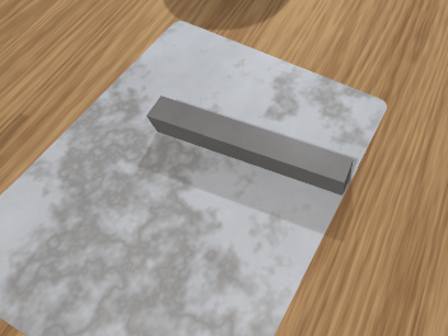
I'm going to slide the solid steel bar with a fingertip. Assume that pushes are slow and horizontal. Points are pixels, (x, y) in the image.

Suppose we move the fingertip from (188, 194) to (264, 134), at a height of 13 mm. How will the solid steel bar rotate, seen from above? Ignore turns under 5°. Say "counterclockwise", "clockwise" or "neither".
neither

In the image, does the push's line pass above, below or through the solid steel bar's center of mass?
Through it

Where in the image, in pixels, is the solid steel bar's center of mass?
(249, 144)

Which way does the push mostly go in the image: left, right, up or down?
right
